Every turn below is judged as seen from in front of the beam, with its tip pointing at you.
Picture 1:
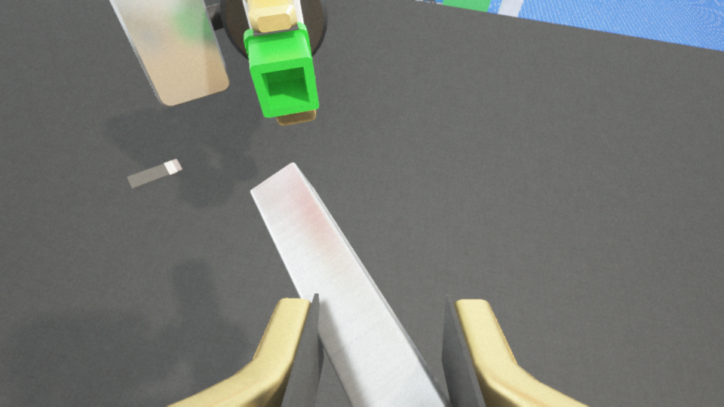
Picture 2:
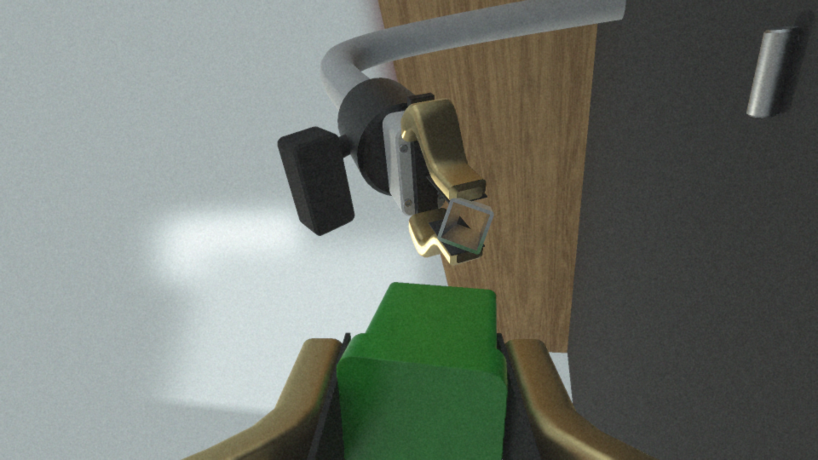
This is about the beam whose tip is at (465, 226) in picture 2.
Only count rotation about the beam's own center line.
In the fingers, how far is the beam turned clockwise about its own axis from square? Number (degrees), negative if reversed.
17
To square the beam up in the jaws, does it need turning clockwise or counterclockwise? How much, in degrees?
Counterclockwise, 17°
